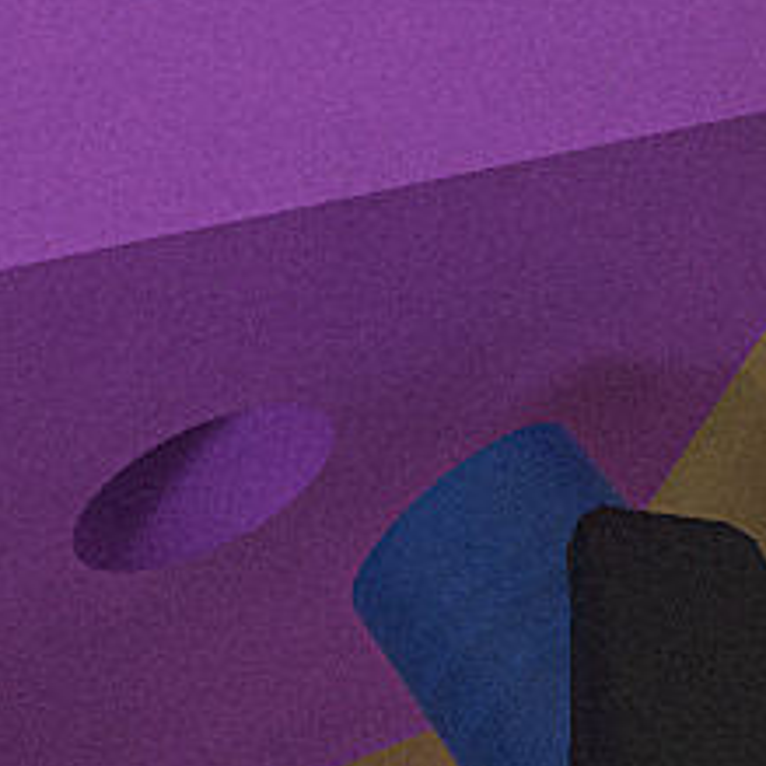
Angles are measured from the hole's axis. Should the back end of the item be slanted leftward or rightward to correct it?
It should be slanted leftward.
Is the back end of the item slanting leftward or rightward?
It slants rightward.
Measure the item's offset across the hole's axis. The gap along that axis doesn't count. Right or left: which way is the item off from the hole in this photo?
It's off to the right.
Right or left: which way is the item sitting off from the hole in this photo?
right
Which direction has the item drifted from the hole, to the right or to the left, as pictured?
It has drifted to the right.
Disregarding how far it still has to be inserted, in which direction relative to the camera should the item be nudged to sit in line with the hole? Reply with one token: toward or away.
toward
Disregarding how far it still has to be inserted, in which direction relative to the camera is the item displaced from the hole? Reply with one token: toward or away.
away
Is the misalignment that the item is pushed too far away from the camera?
Yes
